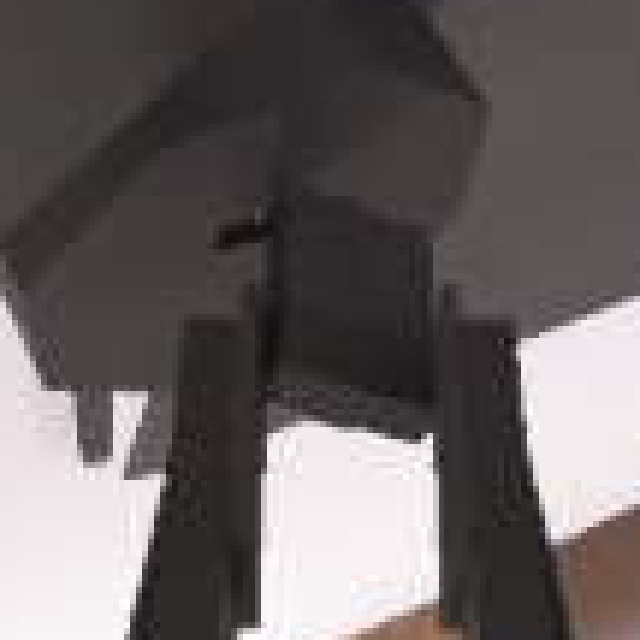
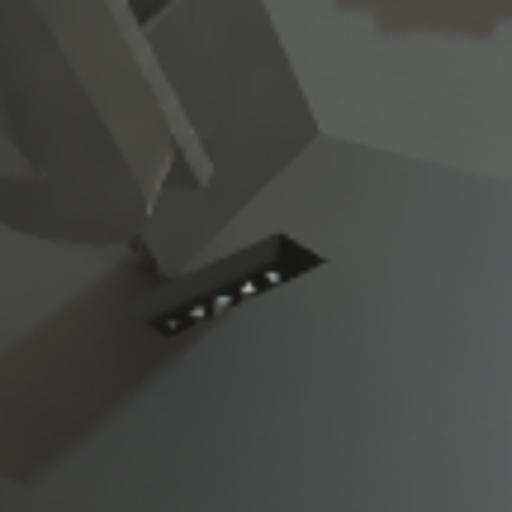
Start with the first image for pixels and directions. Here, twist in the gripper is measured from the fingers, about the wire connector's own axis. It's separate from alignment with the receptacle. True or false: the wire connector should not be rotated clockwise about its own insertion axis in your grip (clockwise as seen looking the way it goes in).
True
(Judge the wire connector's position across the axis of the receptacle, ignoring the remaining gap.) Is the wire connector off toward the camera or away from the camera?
toward the camera
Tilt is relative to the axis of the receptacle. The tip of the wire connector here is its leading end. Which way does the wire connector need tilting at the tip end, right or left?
Left
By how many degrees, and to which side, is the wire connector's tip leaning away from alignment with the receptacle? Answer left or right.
23 degrees, right
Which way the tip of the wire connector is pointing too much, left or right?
It points too much to the right.
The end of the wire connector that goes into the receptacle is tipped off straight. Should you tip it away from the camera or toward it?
toward
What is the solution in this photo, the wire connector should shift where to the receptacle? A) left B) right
A
